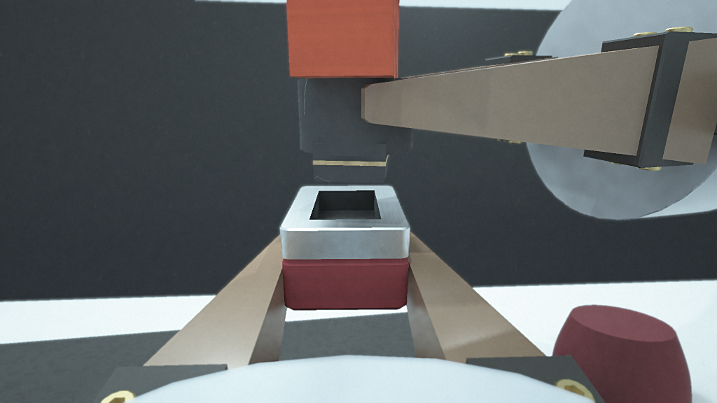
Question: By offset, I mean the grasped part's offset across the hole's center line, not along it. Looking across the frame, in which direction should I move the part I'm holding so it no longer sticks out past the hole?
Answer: To the left.
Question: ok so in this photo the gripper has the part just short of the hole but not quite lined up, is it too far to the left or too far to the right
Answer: too far to the right
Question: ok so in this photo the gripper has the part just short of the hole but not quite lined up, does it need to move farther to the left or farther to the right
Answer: farther to the left
